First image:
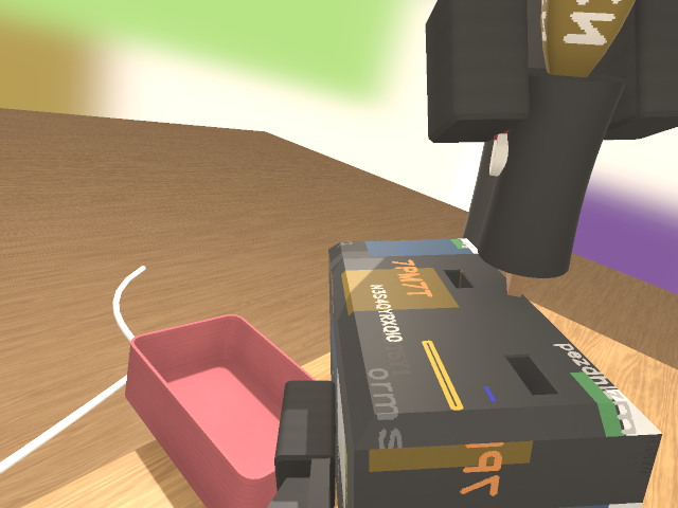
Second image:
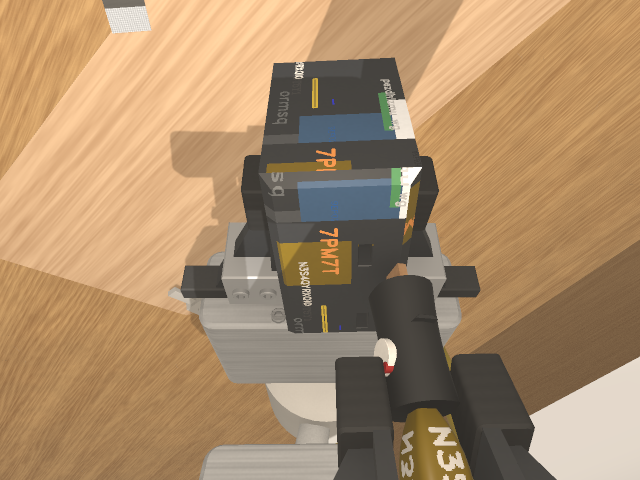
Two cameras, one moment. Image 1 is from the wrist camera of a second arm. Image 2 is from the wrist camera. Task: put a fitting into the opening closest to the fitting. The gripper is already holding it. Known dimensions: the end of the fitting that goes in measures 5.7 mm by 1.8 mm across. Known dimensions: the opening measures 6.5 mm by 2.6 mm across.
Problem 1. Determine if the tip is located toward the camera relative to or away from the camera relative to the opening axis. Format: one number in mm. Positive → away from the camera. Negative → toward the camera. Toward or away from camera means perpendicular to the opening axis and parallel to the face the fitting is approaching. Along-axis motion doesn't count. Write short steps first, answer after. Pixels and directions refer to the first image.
The first image: tip at [512, 286], opening at [458, 278]
The second image: tip at [395, 270], opening at [365, 255]
Let g be the gap along the axis, d the offset away from the first image's camera, and s the offset to the right in the first image
s ≈ 7.6 mm
In the first image it looks -0.4 mm out along the axis: 0.92 g + 0.39 d - 0.02 s = -0.4
In the second image it looks 3.6 mm out along the axis: 0.77 g - 0.57 d + 0.29 s = 3.6
Solving: g = 0.5 mm, d = -1.8 mm
Answer: -1.8

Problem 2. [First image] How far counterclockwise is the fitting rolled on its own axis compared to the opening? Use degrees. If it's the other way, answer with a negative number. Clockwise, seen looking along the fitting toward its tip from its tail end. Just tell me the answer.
-19

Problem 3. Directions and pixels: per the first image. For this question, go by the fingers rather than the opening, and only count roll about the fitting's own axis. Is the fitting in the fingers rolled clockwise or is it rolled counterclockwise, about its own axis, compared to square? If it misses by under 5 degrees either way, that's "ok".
clockwise

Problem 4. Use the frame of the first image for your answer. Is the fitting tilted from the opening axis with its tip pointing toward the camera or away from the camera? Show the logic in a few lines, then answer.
If it were straight, the fitting would be seen about 67° from end-on
It's seen about 62° from end-on
Its tail end leans 67 - 62 = 5° toward the camera, so its tip points away from the camera
Answer: away

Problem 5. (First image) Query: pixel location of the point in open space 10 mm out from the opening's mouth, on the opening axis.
[464, 213]

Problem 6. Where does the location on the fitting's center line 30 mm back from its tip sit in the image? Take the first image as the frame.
[570, 57]

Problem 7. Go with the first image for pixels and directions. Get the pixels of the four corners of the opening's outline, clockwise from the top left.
[444, 270], [460, 270], [474, 287], [456, 287]

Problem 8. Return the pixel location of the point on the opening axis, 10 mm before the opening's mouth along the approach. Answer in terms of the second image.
[369, 296]

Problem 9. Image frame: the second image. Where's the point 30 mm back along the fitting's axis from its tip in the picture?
[424, 423]

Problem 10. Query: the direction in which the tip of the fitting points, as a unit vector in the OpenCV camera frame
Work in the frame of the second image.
[-0.06, -0.81, 0.58]

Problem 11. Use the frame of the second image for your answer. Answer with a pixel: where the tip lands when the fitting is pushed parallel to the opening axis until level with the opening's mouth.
[395, 268]

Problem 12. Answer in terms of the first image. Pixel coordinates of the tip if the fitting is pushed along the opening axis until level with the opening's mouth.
[512, 289]

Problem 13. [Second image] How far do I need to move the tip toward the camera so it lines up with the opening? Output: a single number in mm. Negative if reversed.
+5.3

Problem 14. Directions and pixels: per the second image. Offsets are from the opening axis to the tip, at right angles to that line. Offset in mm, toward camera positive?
-5.3 mm

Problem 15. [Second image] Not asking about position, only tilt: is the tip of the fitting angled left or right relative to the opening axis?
left

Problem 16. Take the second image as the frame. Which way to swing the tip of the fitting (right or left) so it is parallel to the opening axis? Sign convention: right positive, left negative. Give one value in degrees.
+2

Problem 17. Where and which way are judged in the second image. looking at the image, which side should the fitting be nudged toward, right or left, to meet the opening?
left

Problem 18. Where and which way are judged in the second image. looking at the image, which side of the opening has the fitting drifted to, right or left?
right
